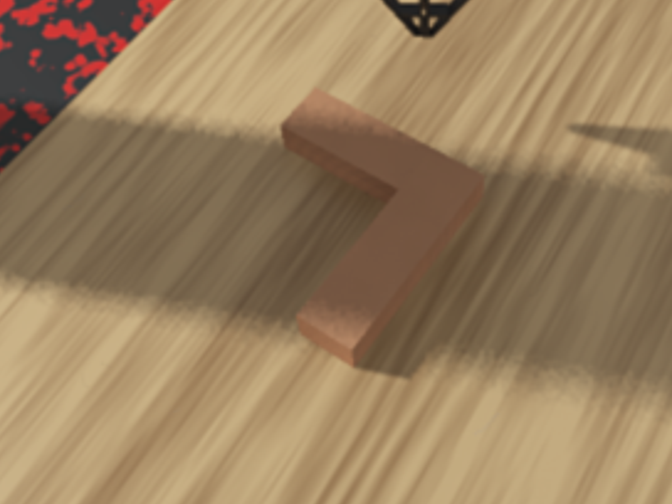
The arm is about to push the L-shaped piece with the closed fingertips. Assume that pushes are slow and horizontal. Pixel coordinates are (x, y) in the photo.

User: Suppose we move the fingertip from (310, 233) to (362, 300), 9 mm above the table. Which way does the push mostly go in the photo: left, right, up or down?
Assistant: down

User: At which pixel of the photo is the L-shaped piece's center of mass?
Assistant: (379, 208)

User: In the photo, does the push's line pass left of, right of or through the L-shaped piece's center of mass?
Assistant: Left of it

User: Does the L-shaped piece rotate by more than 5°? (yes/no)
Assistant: yes
